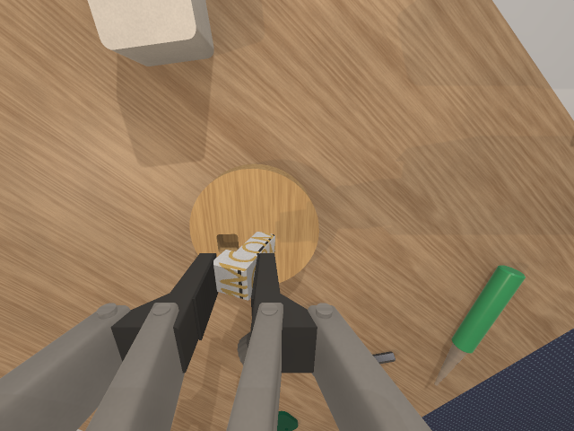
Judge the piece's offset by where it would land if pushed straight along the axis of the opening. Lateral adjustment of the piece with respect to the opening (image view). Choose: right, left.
Left
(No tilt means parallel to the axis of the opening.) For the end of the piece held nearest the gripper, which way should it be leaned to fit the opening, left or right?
right
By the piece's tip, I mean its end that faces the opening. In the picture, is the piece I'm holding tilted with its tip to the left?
No
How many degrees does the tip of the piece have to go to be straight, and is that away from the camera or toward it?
8.1°, away from the camera
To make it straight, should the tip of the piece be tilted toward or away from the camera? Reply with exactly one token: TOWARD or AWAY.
AWAY
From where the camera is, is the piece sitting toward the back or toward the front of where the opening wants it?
front
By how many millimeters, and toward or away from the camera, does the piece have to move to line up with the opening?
13.6 mm away from the camera.
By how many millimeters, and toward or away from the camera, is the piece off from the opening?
13.6 mm toward the camera.
